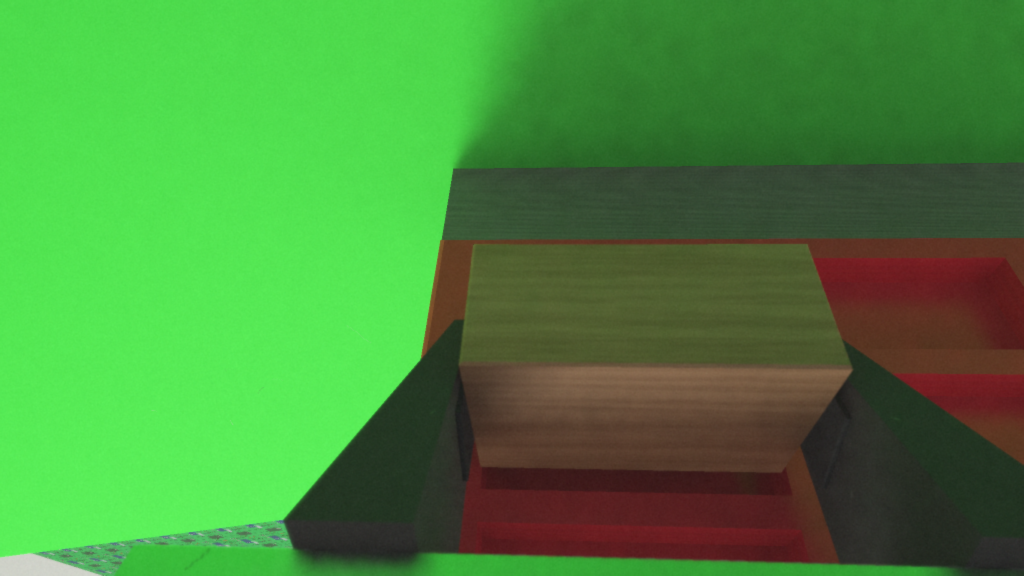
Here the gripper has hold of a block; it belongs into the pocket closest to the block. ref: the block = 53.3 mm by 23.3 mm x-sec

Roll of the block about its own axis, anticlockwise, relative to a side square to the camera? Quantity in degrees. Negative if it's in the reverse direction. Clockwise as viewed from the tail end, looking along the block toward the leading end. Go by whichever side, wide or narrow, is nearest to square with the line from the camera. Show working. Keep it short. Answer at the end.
Across its leading end, its midline runs from [487, 410] to [763, 414]
Square to the camera, that would run from [493, 383] to [766, 443]
So it's rolled about 13° anticlockwise
So: +13

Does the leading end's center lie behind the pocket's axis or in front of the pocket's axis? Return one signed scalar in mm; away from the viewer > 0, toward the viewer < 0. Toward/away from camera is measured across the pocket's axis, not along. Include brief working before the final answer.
Leading end at [623, 412], pocket at [628, 427]
Gap along the axis ≈ 2.4 mm
Pushed straight in, it lands at [622, 418]
Its miss has a component of 7.4 px away from the viewer
Scale that way ≈ 4.62 px/mm
Offset = 7.4 / 4.62 = 1.6 mm
So: +1.6

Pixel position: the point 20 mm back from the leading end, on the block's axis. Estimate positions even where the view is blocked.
[634, 354]

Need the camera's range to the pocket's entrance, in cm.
12.3 cm

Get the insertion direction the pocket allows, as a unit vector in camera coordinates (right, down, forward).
[0.05, 0.64, 0.76]

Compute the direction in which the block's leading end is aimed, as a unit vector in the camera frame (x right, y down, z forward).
[0.04, 0.64, 0.77]

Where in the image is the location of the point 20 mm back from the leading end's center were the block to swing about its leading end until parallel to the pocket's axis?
[634, 354]

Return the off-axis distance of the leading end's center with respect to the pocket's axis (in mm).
2.1 mm
